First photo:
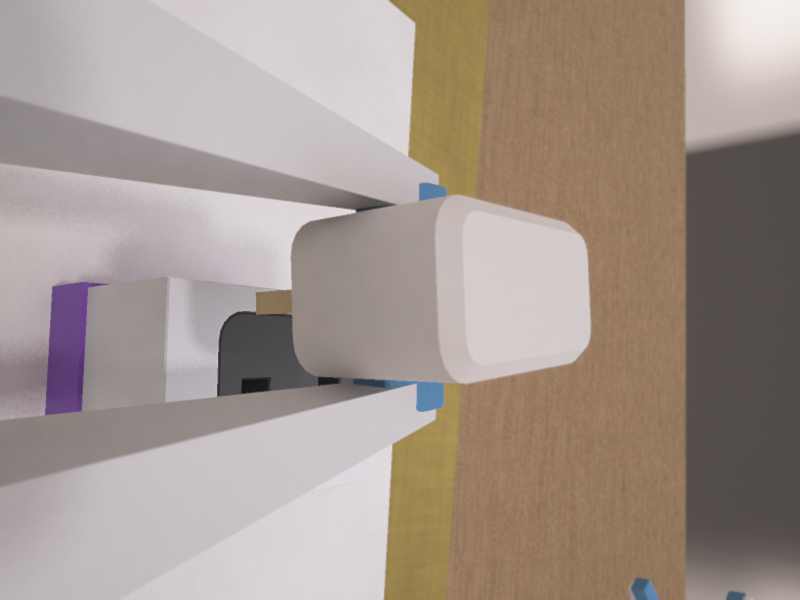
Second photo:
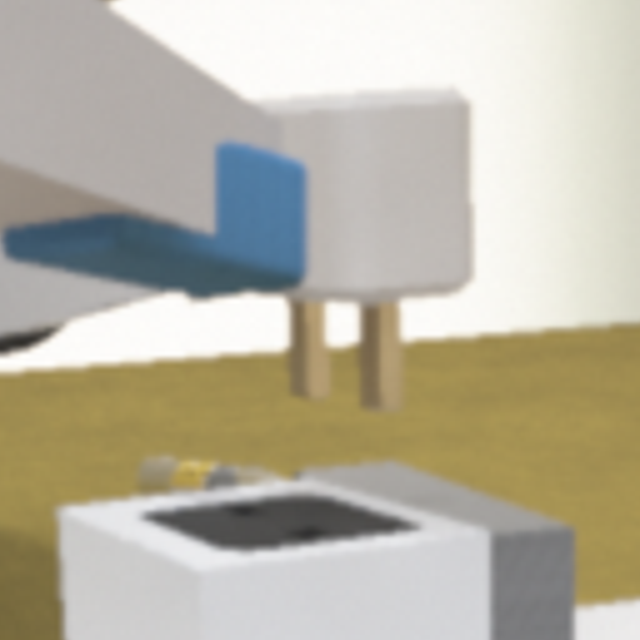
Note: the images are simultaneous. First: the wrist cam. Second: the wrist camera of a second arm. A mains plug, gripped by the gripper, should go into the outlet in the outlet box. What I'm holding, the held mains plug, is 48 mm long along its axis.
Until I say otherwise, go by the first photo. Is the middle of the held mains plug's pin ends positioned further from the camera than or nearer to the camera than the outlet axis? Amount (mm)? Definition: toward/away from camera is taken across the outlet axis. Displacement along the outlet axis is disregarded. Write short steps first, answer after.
The first photo: tip at [311, 303], outlet at [295, 388]
The second photo: tip at [344, 403], outlet at [275, 520]
Let g be the gap along the axis, d the offset away from the first photo's camera, and s the offset downward in the first photo
s ≈ -17.9 mm
In the first photo it looks 1.8 mm out along the axis: 0.67 g + 0.74 d + 0.07 s = 1.8
In the second photo it looks 18.4 mm out along the axis: 0.98 g - 0.17 d - 0.08 s = 18.4
Solving: g = 15.6 mm, d = -10.0 mm
So: Nearer, 10.0 mm
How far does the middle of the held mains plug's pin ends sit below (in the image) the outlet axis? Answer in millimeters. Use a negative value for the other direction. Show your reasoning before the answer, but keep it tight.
Tip at [311, 303], outlet at [295, 388]
Gap along the axis ≈ 15.5 mm
Pushed straight in, it lands at [260, 306]
Its miss has a component of 81.5 px toward the top of the picture
Scale that way ≈ 4.55 px/mm
Offset = 81.5 / 4.55 = 17.9 mm
So: -17.9
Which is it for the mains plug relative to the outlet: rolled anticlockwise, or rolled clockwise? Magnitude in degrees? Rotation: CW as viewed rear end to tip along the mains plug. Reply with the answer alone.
Anticlockwise, 4 degrees
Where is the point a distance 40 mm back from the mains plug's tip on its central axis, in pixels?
[487, 292]
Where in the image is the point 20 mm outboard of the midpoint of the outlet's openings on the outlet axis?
[361, 392]
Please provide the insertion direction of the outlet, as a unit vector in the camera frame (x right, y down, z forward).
[-0.78, 0.05, 0.62]
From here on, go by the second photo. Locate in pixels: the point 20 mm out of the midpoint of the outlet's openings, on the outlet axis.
[270, 392]
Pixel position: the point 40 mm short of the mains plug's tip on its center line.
[336, 149]
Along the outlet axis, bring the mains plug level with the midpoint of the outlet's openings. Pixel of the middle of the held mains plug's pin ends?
[347, 498]
